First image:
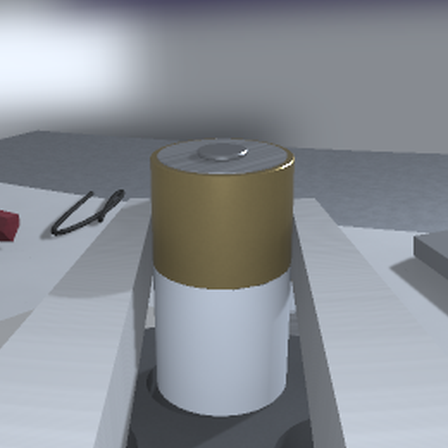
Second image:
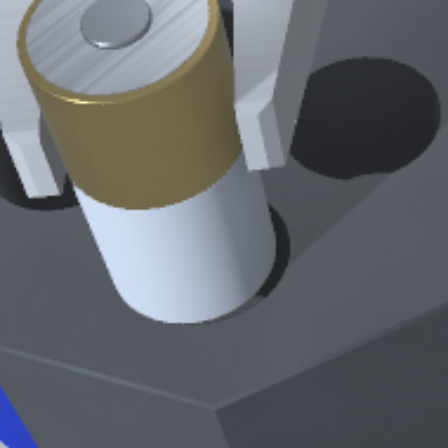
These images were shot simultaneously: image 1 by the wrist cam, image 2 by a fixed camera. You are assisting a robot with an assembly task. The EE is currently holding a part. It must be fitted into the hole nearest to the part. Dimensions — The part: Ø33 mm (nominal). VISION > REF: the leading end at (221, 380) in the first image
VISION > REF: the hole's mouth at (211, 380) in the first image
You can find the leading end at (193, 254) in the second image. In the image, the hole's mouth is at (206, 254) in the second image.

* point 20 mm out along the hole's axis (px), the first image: (212, 314)
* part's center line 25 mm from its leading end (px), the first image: (222, 295)
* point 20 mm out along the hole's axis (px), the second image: (185, 188)
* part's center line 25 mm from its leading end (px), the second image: (166, 171)
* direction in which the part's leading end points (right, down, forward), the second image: [0.12, 0.51, 0.85]
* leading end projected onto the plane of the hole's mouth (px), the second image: (193, 255)
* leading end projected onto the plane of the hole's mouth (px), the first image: (221, 380)
